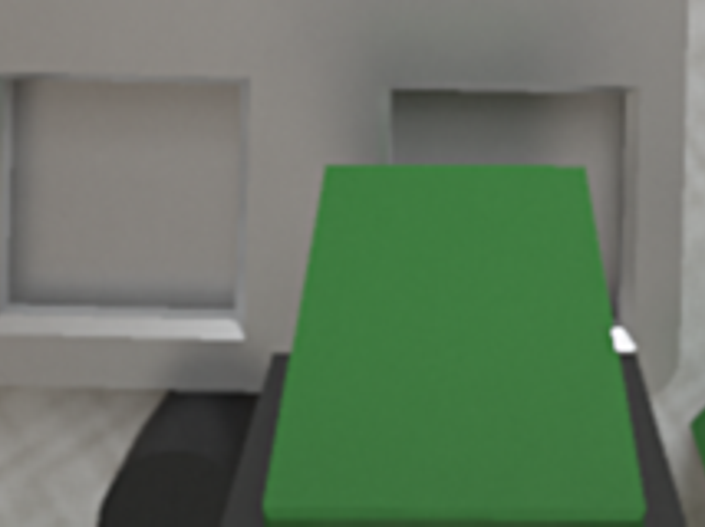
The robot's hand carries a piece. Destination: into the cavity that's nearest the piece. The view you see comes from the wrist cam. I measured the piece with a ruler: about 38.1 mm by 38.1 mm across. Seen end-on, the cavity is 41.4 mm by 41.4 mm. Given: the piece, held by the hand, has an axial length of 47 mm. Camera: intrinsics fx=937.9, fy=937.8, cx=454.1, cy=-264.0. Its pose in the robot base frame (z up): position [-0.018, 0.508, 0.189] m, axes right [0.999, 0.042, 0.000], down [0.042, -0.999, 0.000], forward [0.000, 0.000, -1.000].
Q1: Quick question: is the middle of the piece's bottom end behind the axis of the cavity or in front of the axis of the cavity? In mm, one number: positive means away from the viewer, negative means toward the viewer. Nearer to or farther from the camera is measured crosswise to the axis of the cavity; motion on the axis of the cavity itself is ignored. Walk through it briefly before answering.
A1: Leading end at (455, 262), cavity at (506, 214)
Gap along the axis ≈ 19.0 mm
Pushed straight in, it lands at (455, 201)
Its miss has a component of 16.1 px toward the viewer
Scale that way ≈ 5.77 px/mm
Offset = 16.1 / 5.77 = 2.8 mm
=> -2.8
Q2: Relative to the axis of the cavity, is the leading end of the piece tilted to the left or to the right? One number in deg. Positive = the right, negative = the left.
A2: 1
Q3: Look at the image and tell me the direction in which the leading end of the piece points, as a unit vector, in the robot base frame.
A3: [-0.01, 0.31, -0.95]
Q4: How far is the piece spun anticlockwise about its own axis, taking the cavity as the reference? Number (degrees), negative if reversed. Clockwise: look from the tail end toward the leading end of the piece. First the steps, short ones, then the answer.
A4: Across its leading end, its midline runs from (335, 262) to (575, 263)
Matched to the cavity, that would run from (334, 260) to (575, 265)
So it's rolled about 1° anticlockwise
=> 1
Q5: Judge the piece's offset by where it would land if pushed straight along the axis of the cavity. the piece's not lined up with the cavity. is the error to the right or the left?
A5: to the left
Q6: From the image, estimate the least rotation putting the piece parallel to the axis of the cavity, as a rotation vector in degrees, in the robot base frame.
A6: [-18, -1, 0]
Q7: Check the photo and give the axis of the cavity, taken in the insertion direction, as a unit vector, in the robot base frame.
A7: [0.00, 0.00, -1.00]
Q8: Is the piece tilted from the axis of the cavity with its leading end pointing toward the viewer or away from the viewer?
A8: Toward
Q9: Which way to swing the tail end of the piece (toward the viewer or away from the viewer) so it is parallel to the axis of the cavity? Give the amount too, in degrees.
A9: Toward, 18°
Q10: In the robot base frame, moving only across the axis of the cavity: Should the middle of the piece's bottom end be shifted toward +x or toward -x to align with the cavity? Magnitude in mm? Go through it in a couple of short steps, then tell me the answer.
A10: Move to the right ≈ 8.7 mm, along [1.00, 0.10, 0.00]
Move away from the viewer ≈ 2.8 mm, along [0.10, -1.00, 0.00]
x: 8.7 × 1.0 + 2.8 × 0.1 = 9.0 mm
=> +x, 9.0 mm
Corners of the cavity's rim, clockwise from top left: (389, 92), (628, 98), (622, 336), (384, 331)
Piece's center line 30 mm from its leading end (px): (454, 469)
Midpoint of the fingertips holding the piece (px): (454, 393)
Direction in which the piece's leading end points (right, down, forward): [0.00, -0.31, 0.95]
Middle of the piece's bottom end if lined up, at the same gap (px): (513, 278)
